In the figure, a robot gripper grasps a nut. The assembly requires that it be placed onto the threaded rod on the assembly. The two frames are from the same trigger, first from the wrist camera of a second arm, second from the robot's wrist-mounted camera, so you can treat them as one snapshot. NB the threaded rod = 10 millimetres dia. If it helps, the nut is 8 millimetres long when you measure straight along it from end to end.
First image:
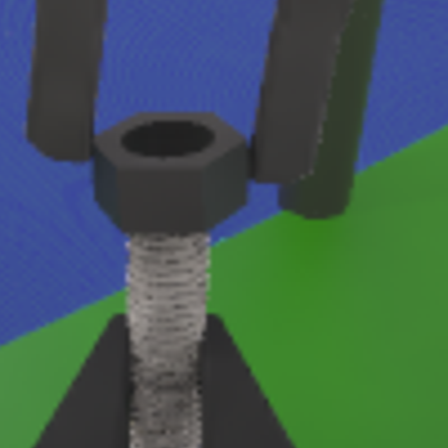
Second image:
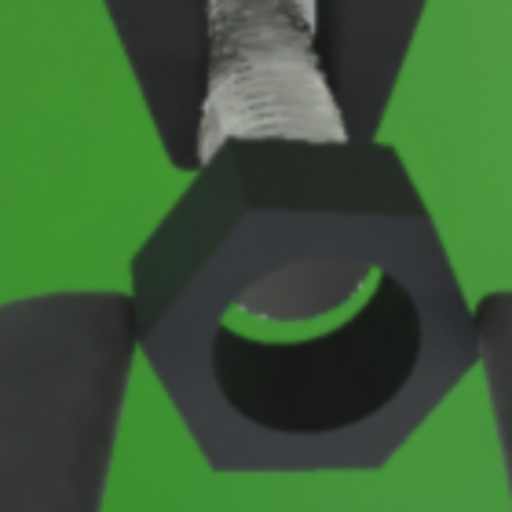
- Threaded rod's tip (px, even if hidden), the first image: (169, 210)
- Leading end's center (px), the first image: (171, 204)
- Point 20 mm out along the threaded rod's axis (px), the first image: (172, 49)
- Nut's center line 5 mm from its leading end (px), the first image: (169, 166)
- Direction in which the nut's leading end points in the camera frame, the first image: [0.04, 0.96, 0.29]
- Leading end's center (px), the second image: (290, 263)
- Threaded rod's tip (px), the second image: (293, 255)
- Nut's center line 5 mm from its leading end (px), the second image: (306, 311)
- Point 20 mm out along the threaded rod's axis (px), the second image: (339, 490)
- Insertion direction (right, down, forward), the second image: [-0.11, -0.46, 0.88]
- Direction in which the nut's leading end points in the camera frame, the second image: [-0.18, -0.45, 0.87]
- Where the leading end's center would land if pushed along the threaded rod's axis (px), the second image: (289, 256)
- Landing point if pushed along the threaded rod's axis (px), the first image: (171, 209)
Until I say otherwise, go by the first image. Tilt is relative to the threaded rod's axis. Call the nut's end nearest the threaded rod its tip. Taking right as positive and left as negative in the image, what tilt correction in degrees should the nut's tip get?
-3.9°
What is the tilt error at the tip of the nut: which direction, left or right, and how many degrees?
Right, 3.9°
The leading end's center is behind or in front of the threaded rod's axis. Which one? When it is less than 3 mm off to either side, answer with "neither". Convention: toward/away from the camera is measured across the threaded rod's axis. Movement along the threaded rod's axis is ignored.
neither
